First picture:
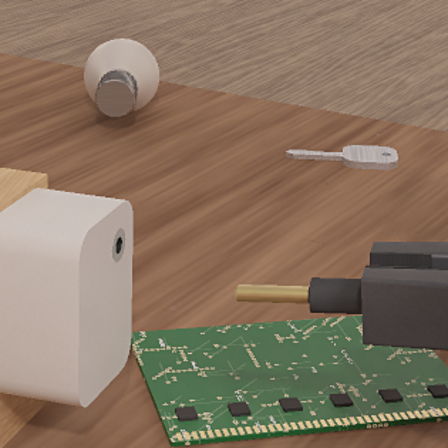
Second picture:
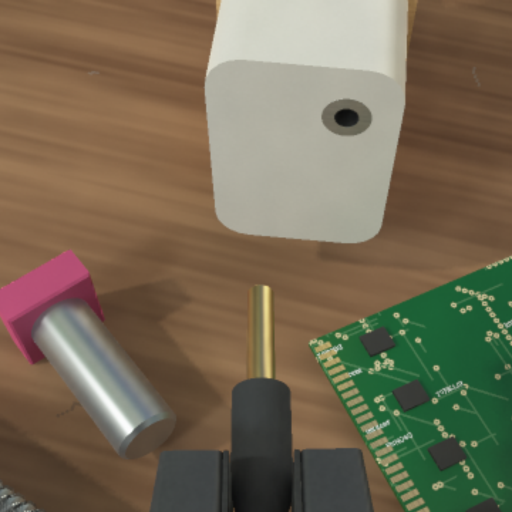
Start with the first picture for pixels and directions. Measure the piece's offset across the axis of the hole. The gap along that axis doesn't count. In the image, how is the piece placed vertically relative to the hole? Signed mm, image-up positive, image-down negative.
-7.0 mm
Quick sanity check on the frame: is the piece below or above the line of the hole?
Below
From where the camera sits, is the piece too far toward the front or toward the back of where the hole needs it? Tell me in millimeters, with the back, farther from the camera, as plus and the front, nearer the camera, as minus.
-8.8 mm
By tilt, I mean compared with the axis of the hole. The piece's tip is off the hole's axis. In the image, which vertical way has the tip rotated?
Down
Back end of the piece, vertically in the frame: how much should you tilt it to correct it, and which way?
7°, down
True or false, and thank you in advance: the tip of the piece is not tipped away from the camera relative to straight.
True
